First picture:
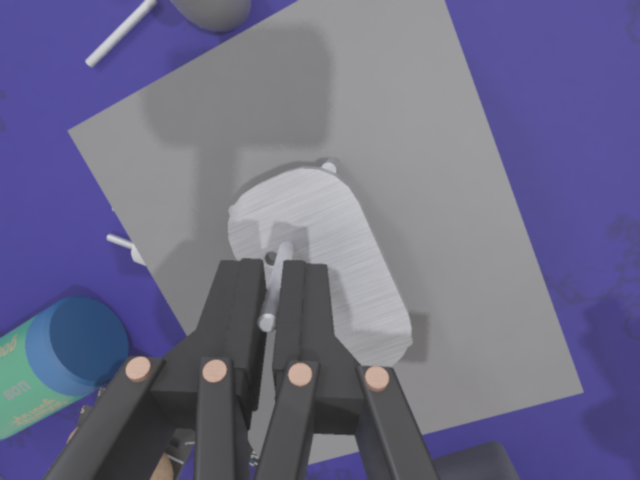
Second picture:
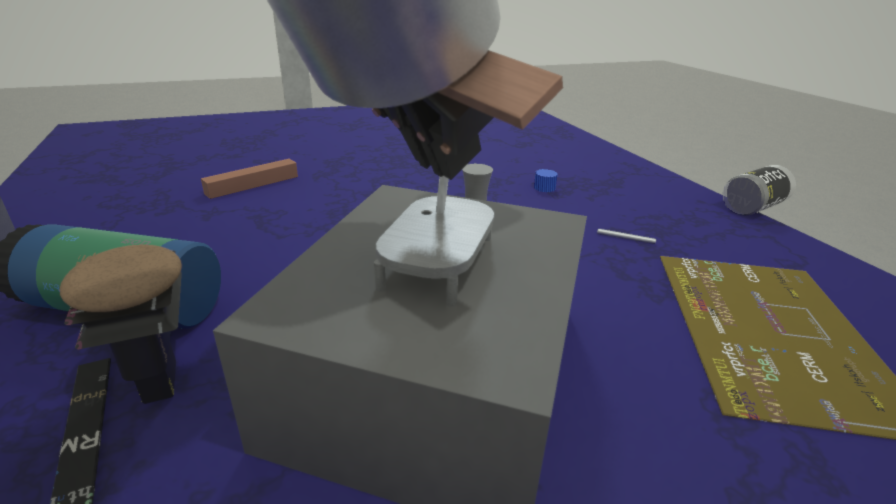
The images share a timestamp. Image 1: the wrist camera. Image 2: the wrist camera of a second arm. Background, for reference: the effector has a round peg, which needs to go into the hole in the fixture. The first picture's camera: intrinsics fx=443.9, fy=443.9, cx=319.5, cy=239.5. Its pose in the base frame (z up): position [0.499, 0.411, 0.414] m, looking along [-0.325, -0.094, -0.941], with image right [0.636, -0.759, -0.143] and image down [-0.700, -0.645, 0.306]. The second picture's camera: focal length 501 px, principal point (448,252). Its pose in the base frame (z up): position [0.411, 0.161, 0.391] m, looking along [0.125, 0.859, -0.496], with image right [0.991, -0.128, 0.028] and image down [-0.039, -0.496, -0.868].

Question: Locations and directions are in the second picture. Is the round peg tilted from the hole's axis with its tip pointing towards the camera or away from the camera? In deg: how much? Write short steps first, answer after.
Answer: Tip at (439,212)
20 mm back along its center line: (443,179)
If it were straight, that would be at (440,177)
The difference has a component of 1.5 px towards the camera
At about 0.72 px/mm, that's 1.5 / 0.72 = 2.1 mm
Its tail end leans asin(2.1 / 20) = 6° that way, so its tip points away from the camera
So: Away, 6°

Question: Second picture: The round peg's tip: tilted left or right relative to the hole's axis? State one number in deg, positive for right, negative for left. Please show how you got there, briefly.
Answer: Tip at (439,212)
20 mm back along its center line: (443,179)
If it were straight, that would be at (440,177)
The difference has a component of 3.1 px right
At about 1.94 px/mm, that's 3.1 / 1.94 = 1.6 mm
Its tail end leans asin(1.6 / 20) = 5° that way, so its tip points left
So: -5

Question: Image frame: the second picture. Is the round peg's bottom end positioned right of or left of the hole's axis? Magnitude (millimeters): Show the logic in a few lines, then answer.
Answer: Tip at (439,212), hole at (426,212)
Gap along the axis ≈ 0.4 mm
Pushed straight in, it lands at (439,213)
Its miss has a component of 13.4 px right
Scale that way ≈ 1.86 px/mm
Offset = 13.4 / 1.86 = 7.2 mm
So: Right, 7.2 mm
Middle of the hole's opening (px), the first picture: (271,259)
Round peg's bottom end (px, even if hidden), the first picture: (286,247)
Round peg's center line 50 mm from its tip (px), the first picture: (268,322)
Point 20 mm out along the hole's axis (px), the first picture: (255,282)
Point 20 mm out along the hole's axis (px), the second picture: (426,177)
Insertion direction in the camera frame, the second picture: [-0.03, 0.87, 0.50]
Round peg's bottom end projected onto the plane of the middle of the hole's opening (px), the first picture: (287,247)
